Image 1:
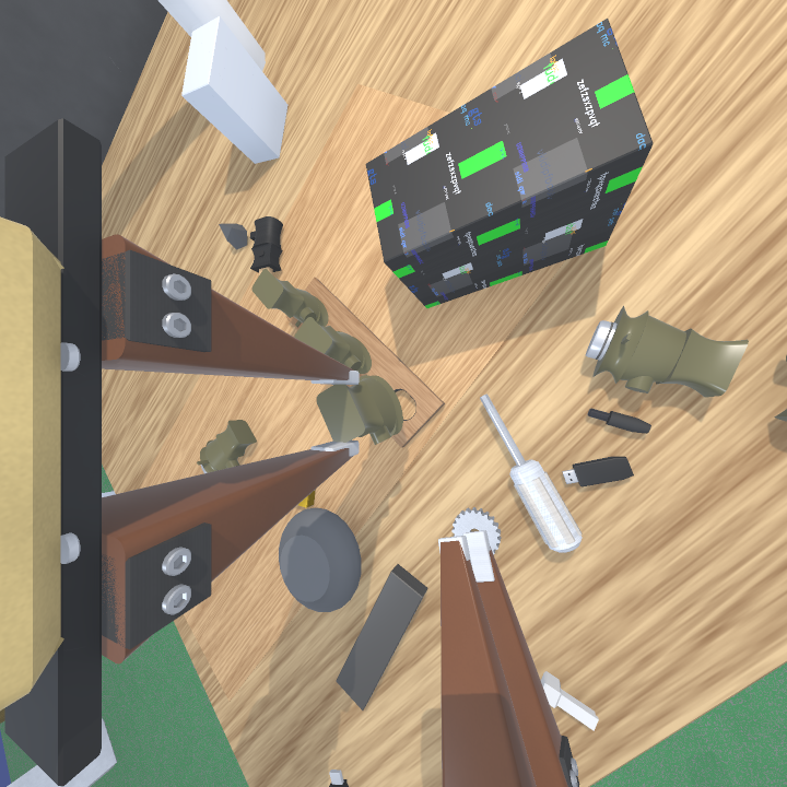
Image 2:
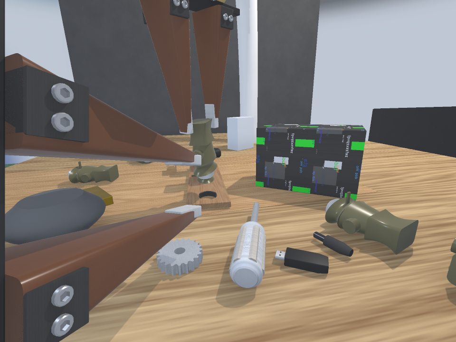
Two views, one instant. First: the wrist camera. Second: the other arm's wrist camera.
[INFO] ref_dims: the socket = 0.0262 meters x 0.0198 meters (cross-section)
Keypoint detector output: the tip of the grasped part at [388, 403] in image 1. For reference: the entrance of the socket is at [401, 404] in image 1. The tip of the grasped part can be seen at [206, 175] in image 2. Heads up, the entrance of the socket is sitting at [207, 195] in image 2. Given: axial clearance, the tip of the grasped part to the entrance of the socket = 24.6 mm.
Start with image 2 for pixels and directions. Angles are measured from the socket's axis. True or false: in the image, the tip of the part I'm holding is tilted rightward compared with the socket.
True
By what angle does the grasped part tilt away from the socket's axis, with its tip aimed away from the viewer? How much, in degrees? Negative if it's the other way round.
6
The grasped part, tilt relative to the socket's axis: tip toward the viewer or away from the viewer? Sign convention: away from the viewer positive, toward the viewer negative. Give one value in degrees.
6
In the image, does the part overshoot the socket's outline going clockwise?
Yes.
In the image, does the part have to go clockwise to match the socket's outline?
No.
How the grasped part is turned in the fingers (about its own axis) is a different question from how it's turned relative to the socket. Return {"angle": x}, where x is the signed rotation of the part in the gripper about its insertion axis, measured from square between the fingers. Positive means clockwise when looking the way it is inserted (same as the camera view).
{"angle": -26}
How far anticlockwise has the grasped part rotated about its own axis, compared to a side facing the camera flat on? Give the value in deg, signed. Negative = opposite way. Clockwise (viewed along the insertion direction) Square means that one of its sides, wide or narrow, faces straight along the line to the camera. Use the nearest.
-20
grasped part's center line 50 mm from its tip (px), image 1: [351, 411]
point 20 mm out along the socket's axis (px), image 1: [391, 403]
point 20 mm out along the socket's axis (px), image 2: [207, 179]
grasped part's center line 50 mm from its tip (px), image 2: [201, 132]
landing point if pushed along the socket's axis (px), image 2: [207, 195]
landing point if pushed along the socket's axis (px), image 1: [401, 405]
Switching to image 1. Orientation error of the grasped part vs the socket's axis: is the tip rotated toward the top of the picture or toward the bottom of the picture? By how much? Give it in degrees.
up, 7°
